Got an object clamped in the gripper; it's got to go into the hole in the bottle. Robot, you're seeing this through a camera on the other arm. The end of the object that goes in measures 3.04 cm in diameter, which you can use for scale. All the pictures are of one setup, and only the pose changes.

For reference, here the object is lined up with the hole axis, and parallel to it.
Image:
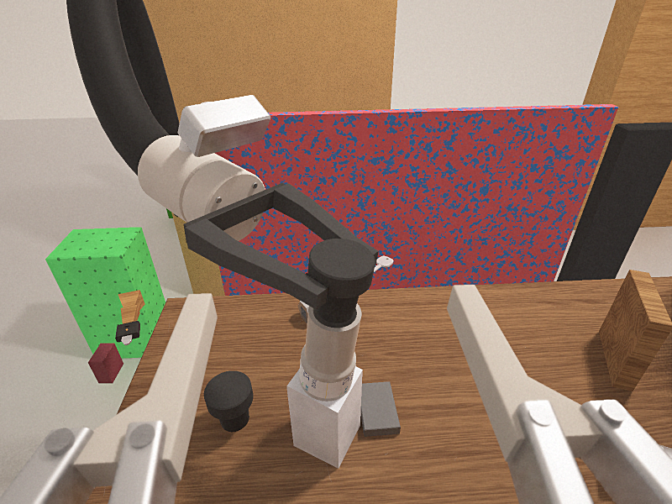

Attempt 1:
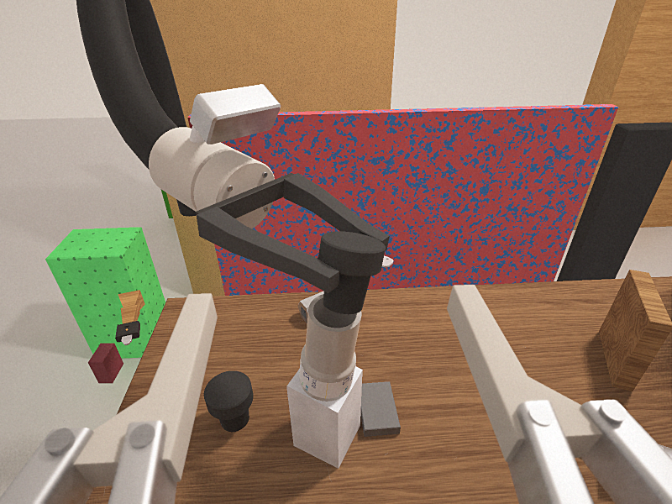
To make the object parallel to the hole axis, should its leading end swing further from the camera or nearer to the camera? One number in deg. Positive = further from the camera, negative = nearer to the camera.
19.0
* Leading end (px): [342, 304]
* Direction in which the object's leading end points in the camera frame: [-0.15, 0.94, 0.31]

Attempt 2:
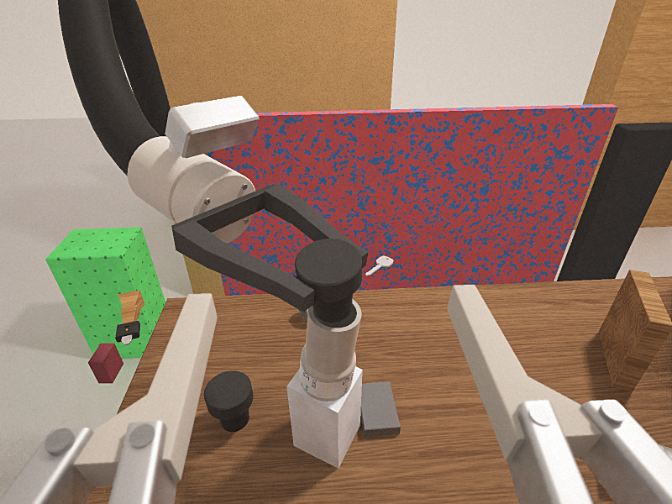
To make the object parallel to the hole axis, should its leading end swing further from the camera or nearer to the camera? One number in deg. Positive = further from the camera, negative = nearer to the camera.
-6.8
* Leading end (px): [332, 306]
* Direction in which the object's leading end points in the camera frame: [0.06, 0.73, 0.68]

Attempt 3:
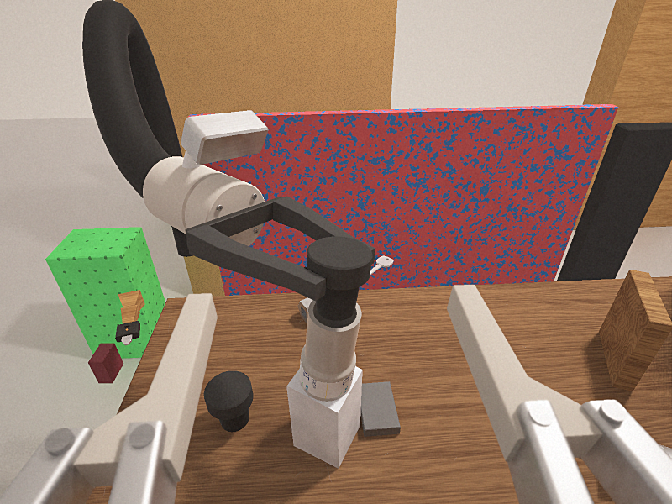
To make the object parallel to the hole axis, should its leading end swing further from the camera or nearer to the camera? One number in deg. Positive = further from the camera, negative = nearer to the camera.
7.4
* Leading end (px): [335, 308]
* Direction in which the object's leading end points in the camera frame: [-0.06, 0.87, 0.49]

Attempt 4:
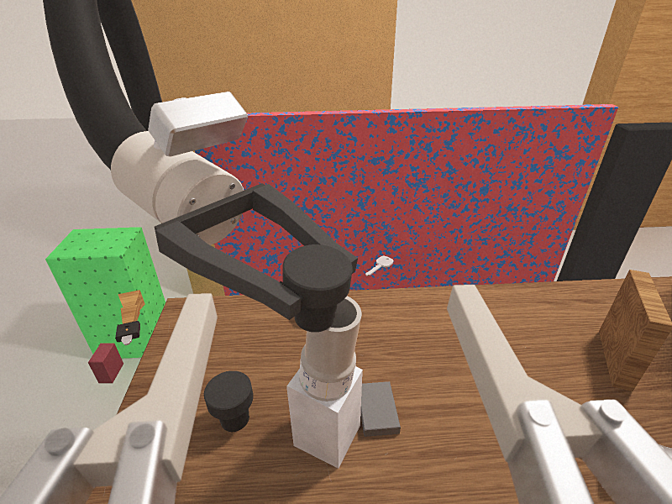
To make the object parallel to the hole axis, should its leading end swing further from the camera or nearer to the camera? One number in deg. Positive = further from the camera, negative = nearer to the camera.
-1.6
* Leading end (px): [314, 316]
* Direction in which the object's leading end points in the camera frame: [-0.08, 0.78, 0.62]

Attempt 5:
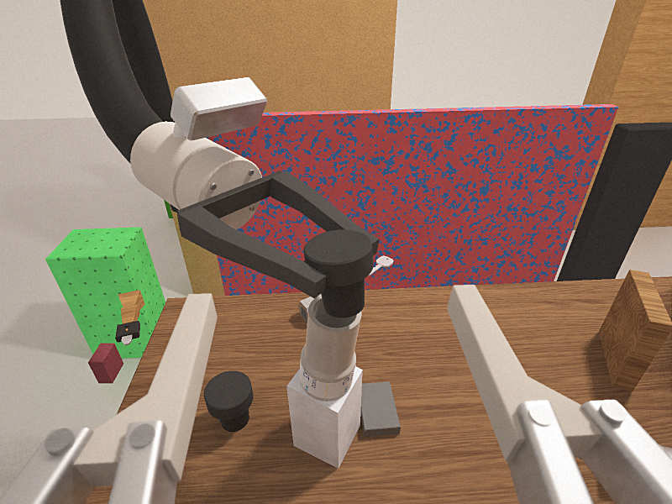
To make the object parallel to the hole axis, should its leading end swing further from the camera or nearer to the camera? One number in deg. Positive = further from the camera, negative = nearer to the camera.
5.7
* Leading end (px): [344, 304]
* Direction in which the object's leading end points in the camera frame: [0.10, 0.86, 0.50]

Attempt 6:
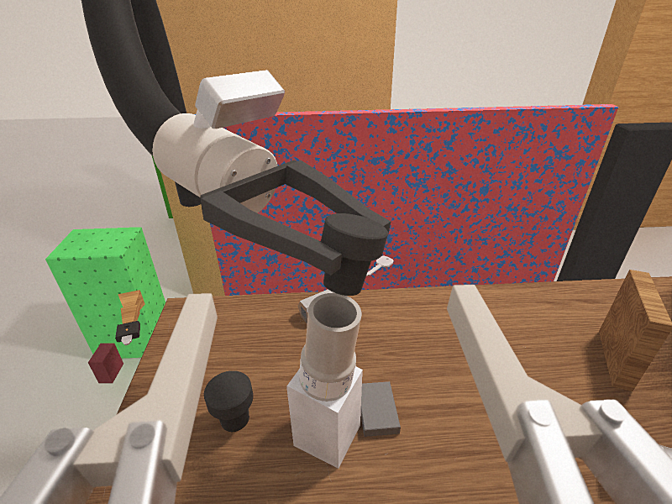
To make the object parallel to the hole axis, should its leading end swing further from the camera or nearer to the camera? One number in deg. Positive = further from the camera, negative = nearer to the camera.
14.3
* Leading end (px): [342, 285]
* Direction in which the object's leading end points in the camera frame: [-0.20, 0.90, 0.39]
